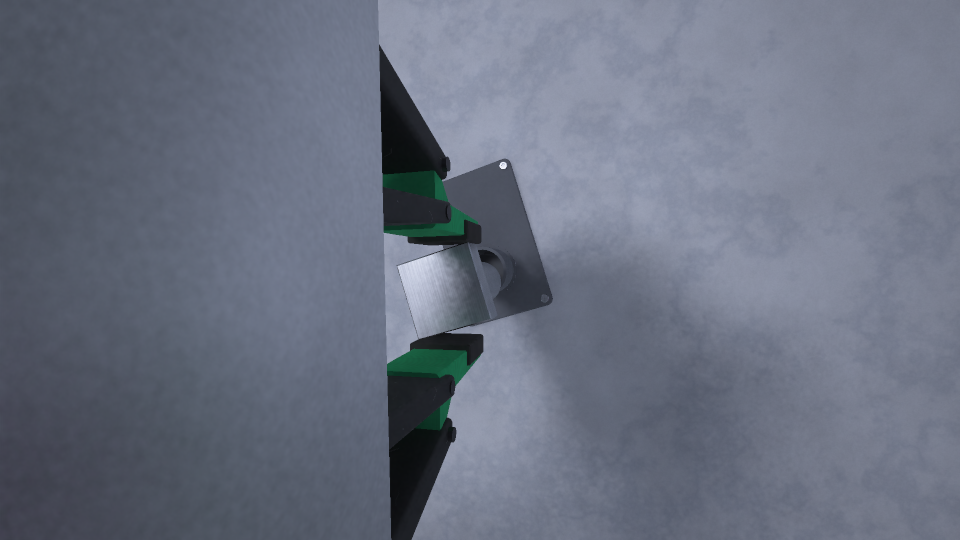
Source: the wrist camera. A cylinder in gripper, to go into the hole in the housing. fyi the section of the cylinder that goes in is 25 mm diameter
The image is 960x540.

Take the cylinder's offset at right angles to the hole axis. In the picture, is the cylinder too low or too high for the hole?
It's too low in the picture.
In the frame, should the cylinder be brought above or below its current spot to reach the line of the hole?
Above
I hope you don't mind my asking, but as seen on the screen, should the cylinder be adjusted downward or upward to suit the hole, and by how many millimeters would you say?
Upward, 6 mm
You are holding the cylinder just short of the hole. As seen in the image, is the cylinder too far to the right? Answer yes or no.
Yes
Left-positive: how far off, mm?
-3 mm
